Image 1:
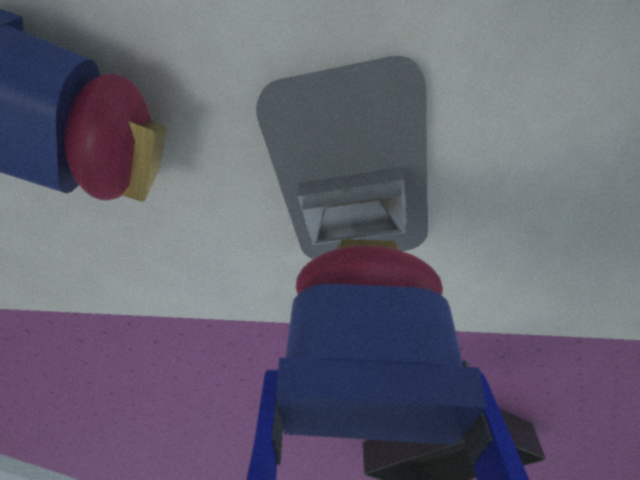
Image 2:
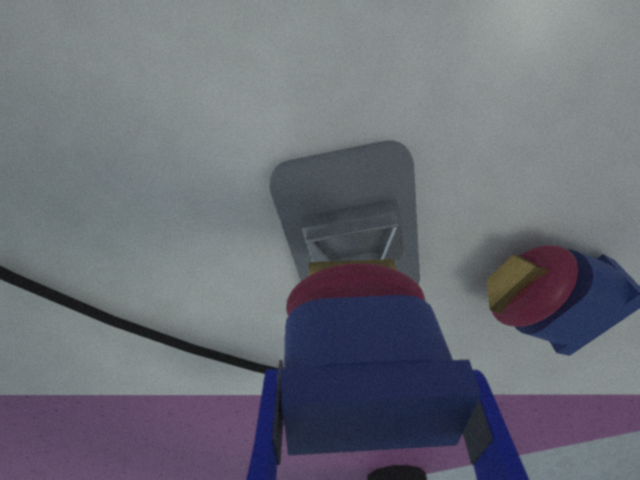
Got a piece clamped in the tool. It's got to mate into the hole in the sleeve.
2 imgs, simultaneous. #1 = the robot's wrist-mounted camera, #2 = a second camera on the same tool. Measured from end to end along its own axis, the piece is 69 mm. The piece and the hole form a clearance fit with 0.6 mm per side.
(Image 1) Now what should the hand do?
Roll the piece 11.6° counterclockwise, as seen from its back end. Shift the piece 4 mm left and 3 mm toward the camera. Then slide it straight in.
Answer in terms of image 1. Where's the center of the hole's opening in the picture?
(354, 221)
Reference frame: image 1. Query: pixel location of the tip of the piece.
(366, 253)
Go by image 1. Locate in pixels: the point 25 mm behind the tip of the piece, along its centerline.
(368, 300)
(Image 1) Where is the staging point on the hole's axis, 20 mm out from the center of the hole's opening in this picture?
(356, 251)
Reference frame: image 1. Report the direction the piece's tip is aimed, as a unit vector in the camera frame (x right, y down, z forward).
[0.06, -0.71, 0.70]
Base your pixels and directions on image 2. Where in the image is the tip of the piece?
(350, 274)
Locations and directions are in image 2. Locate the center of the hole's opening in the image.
(355, 250)
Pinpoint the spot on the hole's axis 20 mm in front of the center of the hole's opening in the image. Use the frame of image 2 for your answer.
(360, 279)
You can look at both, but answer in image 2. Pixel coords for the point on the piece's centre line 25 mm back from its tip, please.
(357, 316)
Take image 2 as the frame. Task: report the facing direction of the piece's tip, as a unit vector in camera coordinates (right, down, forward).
[-0.06, -0.60, 0.80]
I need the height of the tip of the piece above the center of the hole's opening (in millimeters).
19
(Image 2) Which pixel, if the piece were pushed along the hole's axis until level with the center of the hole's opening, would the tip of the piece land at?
(346, 247)
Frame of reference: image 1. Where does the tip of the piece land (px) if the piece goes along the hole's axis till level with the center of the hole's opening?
(364, 225)
